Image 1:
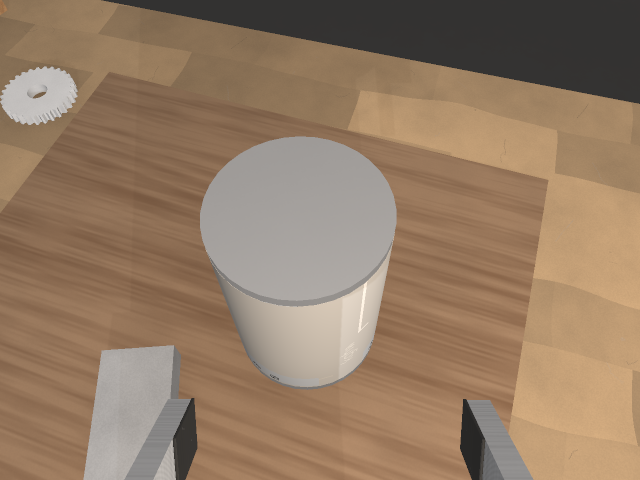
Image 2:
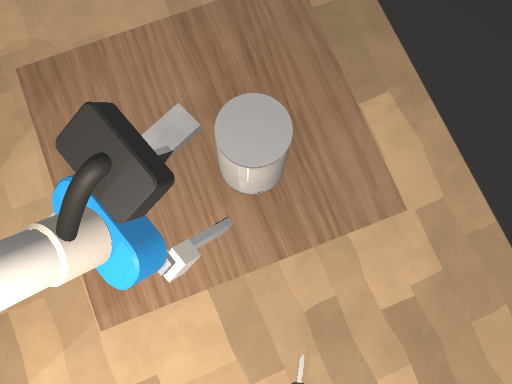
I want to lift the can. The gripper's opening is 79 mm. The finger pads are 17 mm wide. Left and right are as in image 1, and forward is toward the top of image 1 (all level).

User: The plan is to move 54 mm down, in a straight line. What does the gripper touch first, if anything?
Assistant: Nothing

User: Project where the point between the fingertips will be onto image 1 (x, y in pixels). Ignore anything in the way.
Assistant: [328, 454]

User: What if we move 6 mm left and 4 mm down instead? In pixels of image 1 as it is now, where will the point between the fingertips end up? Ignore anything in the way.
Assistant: [308, 426]

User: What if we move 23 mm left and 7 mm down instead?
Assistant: [254, 428]

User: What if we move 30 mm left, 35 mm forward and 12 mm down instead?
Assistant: [242, 329]

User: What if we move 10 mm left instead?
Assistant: [294, 423]
